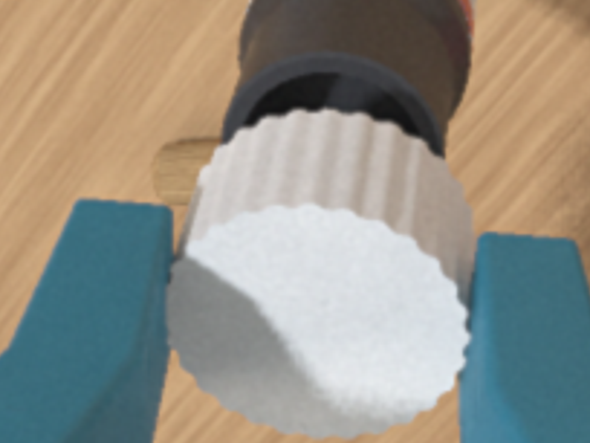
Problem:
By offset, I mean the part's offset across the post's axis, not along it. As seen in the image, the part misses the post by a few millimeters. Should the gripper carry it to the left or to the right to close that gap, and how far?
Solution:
To the left, 2 mm
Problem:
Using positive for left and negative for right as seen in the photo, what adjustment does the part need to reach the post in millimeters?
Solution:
+2 mm
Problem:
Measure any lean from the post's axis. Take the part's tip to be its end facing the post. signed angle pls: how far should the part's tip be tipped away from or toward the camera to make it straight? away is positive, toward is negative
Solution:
+6°
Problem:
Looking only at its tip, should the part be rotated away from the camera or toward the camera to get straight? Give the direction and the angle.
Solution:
Away from the camera, 6°
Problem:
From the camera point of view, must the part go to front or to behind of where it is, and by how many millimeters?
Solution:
To front, 2 mm
